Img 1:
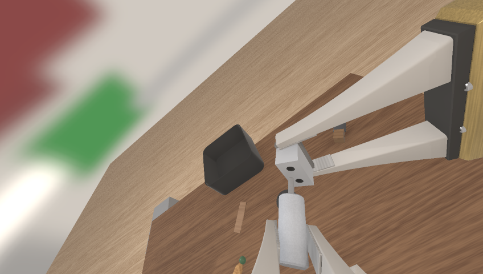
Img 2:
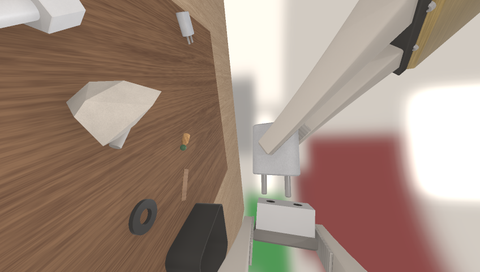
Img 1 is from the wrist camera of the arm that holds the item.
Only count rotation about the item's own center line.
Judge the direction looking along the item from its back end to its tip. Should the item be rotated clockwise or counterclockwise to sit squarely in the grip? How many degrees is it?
8 deg clockwise
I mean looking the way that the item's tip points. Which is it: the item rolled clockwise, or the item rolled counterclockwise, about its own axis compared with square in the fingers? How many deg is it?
8 deg counterclockwise
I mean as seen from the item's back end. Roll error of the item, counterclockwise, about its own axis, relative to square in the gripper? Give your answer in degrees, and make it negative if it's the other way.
+8
